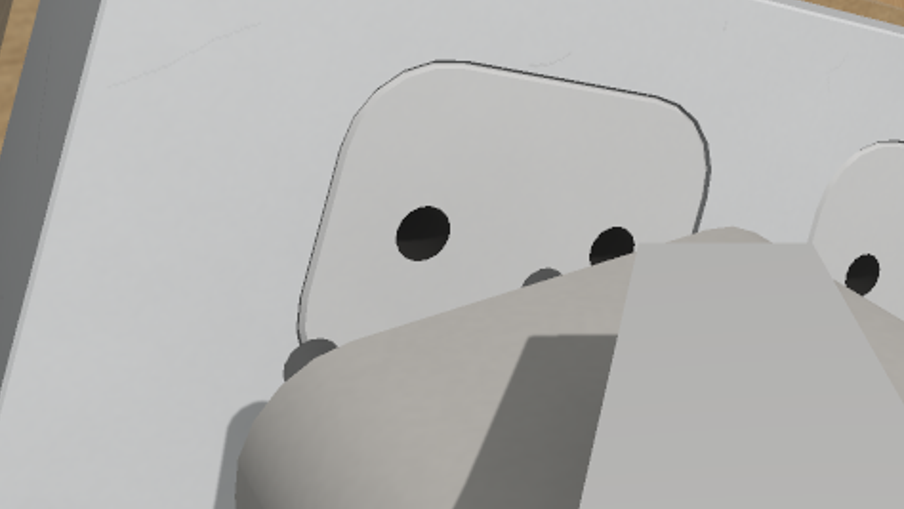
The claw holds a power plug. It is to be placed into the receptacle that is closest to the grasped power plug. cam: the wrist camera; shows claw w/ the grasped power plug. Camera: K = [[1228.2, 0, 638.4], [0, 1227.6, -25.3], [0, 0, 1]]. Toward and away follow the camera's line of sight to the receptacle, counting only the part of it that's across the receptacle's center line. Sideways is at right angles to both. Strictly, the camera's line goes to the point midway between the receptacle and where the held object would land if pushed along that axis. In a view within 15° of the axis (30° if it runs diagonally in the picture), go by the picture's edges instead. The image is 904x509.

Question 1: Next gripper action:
Tilt the power plug's back end 3 deg closer to the camera, pivoting on its tip. Turn it 20 deg clockwise, as seen from its back end. Shift the power plug 0.97 cm up in the image and 0.67 cm farther from the camera. Then slide it straight in.
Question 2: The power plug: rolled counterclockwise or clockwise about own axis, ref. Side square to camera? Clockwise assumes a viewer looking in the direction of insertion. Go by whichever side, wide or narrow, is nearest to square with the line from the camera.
Clockwise
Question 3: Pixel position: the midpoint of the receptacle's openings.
(522, 243)
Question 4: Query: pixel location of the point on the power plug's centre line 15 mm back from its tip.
(524, 422)
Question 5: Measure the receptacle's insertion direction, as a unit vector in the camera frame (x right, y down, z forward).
[-0.52, -0.18, 0.84]
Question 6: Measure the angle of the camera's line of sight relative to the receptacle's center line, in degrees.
34
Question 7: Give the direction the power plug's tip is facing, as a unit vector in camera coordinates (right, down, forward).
[-0.56, -0.21, 0.80]
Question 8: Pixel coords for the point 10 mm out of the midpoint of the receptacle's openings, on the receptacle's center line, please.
(577, 287)
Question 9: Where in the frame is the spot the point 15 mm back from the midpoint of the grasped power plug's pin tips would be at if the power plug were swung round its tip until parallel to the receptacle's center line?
(515, 418)
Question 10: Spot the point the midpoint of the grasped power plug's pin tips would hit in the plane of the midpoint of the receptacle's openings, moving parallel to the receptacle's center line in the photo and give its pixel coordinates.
(394, 285)
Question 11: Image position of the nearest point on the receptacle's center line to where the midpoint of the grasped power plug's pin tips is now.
(565, 277)
